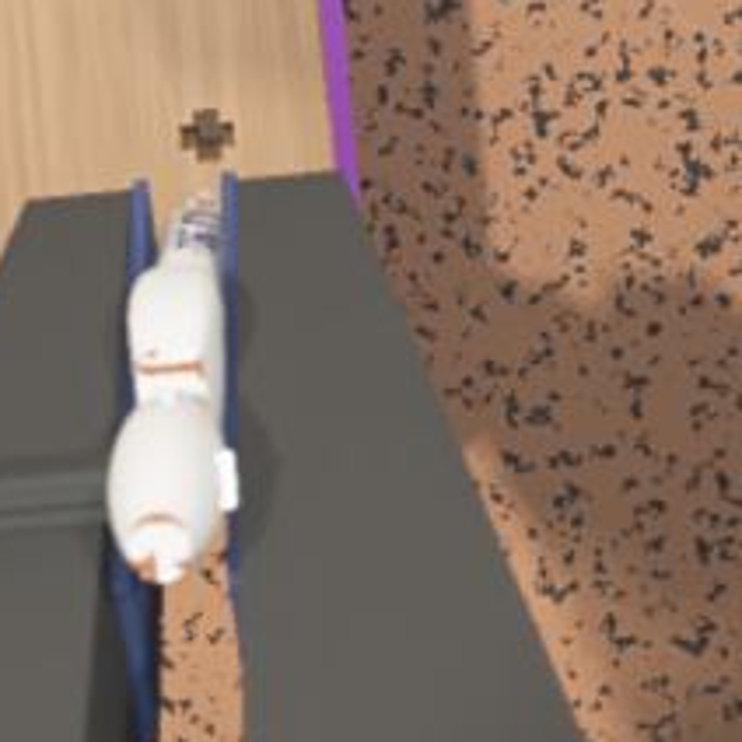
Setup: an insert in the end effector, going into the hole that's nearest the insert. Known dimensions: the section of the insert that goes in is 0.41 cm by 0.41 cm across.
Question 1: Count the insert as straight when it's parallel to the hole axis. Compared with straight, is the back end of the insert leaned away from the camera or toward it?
Toward the camera
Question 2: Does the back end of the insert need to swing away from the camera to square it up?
Yes
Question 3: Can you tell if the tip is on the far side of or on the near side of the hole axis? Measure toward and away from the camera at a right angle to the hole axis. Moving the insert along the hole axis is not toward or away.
Far side
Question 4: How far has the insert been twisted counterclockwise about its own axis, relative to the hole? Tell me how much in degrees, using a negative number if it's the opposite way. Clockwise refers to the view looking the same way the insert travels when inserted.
1
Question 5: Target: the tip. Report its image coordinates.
(203, 216)
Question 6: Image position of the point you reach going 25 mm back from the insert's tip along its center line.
(188, 331)
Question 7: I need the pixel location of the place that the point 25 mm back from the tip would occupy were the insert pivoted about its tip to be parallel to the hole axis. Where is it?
(187, 345)
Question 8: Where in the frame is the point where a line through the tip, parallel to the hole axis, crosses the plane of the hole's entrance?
(210, 156)
